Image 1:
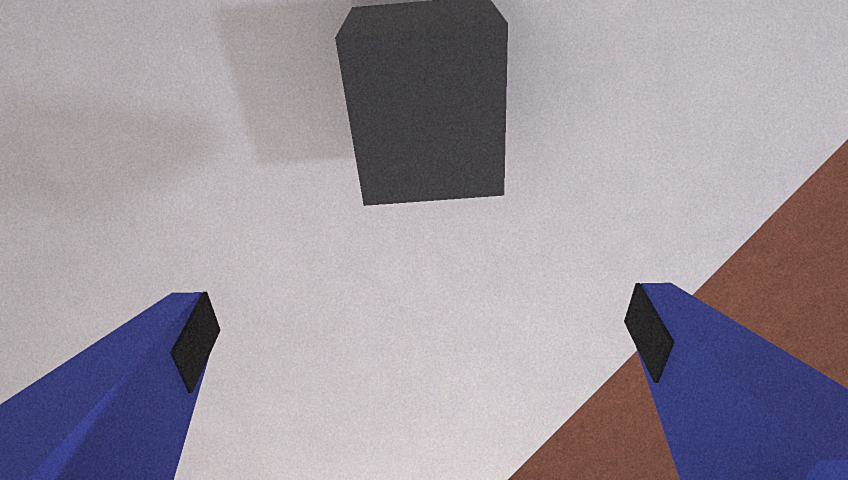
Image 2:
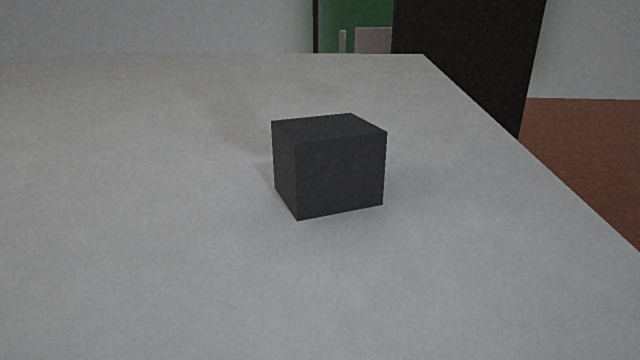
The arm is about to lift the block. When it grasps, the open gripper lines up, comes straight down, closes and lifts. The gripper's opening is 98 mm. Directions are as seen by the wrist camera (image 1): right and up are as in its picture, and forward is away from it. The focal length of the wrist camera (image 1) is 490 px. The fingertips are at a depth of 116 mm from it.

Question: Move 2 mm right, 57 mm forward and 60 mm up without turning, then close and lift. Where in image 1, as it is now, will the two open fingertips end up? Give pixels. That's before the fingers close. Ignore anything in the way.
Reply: (288, 116) and (565, 111)

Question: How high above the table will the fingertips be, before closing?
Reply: 58 mm

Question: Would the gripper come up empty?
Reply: Yes.
